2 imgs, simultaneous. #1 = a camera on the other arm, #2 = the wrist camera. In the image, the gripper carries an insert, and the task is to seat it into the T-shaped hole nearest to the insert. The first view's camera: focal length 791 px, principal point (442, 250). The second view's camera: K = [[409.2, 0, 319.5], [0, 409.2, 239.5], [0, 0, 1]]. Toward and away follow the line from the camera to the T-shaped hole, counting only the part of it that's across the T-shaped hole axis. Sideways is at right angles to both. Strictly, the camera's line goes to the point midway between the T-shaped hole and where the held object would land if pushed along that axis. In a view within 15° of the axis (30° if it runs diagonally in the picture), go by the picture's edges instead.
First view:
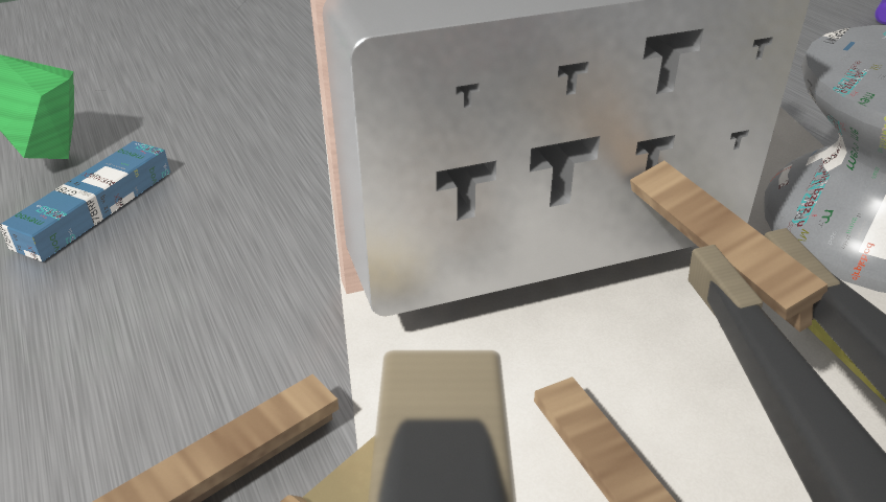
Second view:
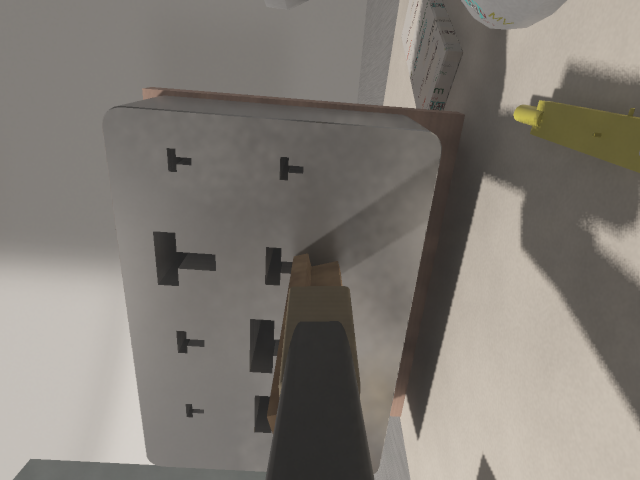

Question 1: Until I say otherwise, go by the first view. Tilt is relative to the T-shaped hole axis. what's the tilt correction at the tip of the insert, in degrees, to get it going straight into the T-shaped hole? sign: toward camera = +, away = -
-3°

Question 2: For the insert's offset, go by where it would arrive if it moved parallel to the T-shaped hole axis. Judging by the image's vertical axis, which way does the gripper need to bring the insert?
Up

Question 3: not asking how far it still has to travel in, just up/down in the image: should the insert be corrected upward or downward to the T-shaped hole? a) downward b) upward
b
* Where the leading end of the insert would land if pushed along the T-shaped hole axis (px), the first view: (648, 184)
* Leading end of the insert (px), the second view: (319, 270)
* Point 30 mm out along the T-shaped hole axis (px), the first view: (710, 210)
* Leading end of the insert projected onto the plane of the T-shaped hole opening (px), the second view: (319, 269)

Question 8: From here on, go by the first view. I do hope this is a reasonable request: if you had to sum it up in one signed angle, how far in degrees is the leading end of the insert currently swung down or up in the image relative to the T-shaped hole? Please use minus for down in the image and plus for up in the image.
-4°
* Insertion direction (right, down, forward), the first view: [-0.32, -0.57, 0.75]
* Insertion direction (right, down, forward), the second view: [0.00, -0.40, 0.91]
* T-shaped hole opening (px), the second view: (286, 267)
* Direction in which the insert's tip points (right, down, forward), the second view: [0.00, -0.32, 0.95]

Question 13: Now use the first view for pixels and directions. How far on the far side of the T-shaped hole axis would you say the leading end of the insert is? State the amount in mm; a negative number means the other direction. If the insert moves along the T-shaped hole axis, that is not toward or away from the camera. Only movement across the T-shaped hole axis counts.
7.0

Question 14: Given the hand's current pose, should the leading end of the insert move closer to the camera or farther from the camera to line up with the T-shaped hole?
Closer
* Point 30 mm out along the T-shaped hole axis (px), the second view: (277, 327)
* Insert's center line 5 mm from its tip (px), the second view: (319, 277)

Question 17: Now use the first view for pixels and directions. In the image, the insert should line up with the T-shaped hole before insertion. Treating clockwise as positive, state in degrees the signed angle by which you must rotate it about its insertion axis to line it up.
+18°

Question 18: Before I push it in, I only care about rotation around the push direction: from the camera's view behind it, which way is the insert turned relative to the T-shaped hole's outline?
Counterclockwise
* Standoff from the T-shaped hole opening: 0.7 mm
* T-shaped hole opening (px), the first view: (653, 156)
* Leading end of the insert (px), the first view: (649, 185)
